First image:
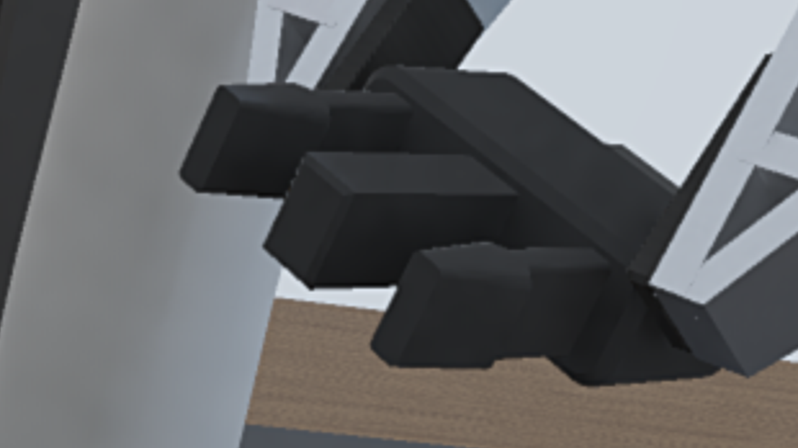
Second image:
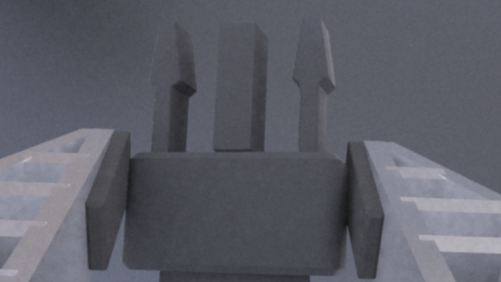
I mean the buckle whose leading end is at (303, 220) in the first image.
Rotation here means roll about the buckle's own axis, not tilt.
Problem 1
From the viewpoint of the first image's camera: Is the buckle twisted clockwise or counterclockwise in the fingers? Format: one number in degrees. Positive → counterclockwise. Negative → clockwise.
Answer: -16
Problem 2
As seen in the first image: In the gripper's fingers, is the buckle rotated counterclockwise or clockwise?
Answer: Clockwise
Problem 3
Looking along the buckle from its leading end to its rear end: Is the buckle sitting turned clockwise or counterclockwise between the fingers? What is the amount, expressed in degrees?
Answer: Clockwise, 16°
